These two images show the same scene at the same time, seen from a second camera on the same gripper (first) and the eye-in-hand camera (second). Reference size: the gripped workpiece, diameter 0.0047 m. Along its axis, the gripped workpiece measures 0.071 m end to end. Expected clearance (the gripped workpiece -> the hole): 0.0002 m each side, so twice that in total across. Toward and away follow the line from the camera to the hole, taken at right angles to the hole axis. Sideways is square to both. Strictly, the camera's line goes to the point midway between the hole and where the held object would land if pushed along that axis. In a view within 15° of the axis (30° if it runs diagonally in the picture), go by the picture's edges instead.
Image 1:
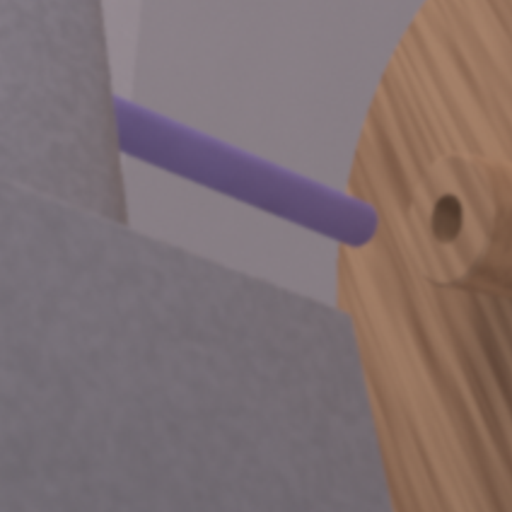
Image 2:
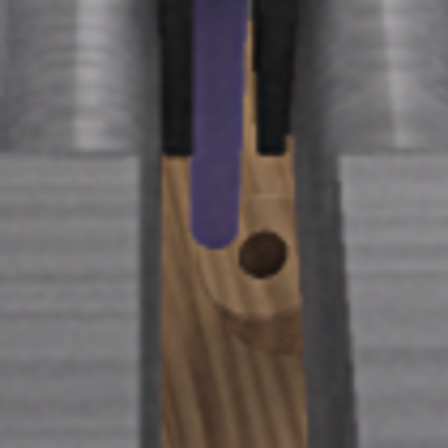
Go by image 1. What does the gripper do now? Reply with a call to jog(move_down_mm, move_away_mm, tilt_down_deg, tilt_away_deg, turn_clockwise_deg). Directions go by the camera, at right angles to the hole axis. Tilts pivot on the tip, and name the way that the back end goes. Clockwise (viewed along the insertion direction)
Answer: jog(-2.2, -1.7, 10, 13, 0)
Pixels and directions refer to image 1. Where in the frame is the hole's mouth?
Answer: [446, 219]
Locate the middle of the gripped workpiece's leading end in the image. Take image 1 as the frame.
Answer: [362, 226]
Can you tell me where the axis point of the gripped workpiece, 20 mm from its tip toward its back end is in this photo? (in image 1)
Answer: [217, 165]
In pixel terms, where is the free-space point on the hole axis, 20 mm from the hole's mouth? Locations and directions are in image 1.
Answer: [269, 187]
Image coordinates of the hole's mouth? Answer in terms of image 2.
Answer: [263, 254]
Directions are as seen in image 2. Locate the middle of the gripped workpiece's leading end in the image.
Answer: [214, 230]
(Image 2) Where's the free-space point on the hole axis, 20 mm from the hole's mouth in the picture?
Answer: [207, 162]
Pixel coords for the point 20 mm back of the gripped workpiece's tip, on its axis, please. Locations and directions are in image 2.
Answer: [216, 125]
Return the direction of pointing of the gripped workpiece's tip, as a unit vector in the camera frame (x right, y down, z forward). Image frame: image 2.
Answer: [0.03, 0.62, 0.78]
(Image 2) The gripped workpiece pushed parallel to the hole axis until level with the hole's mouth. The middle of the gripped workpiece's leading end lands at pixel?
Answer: [236, 265]
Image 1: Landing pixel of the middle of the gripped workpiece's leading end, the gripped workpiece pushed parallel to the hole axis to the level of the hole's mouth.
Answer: [433, 238]
